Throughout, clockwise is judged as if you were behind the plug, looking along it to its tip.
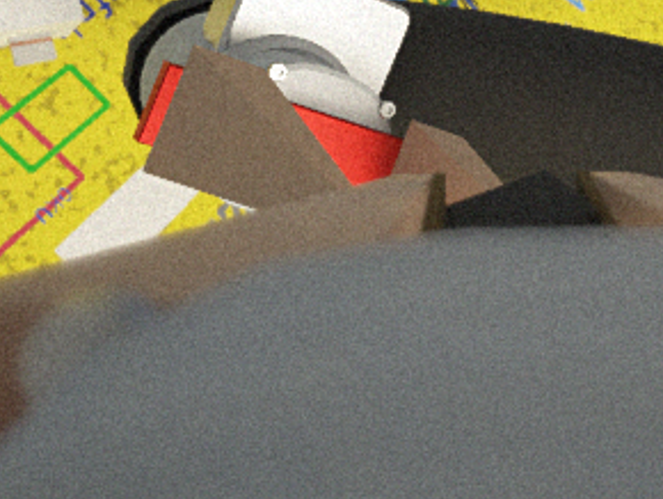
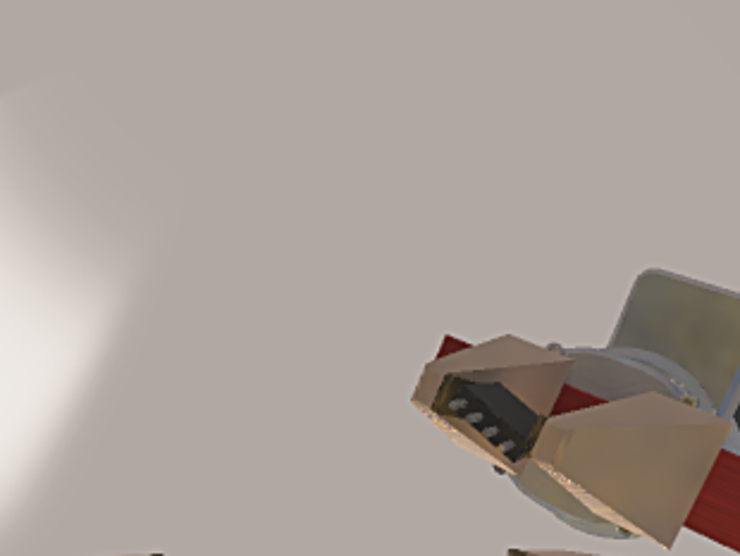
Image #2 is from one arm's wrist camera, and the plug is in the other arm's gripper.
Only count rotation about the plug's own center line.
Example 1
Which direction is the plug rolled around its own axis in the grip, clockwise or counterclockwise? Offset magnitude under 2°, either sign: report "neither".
counterclockwise
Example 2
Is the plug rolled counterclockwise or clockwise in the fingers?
counterclockwise
